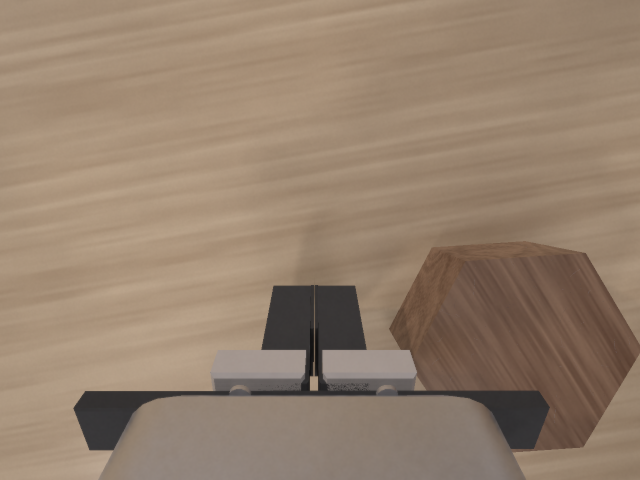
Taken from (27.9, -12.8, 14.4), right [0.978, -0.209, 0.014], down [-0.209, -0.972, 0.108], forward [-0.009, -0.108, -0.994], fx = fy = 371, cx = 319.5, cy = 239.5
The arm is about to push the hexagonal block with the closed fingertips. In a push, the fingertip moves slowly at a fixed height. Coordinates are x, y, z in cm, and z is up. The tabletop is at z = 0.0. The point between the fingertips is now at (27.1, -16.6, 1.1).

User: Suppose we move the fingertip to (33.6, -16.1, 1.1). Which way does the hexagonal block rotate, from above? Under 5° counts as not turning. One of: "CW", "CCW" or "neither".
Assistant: CW
